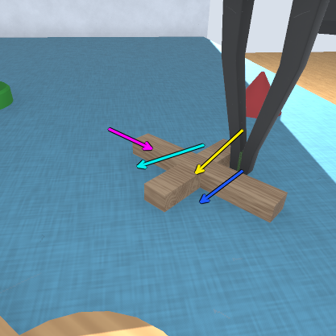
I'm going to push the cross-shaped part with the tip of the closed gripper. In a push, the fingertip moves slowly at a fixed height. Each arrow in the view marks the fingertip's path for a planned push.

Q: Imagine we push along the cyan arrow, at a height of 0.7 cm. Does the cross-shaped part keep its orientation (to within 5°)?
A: No.

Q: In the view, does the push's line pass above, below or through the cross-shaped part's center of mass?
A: Above it

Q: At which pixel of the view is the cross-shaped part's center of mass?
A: [198, 170]

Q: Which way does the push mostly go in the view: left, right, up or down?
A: left

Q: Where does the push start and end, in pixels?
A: From [203, 145] to [138, 166]
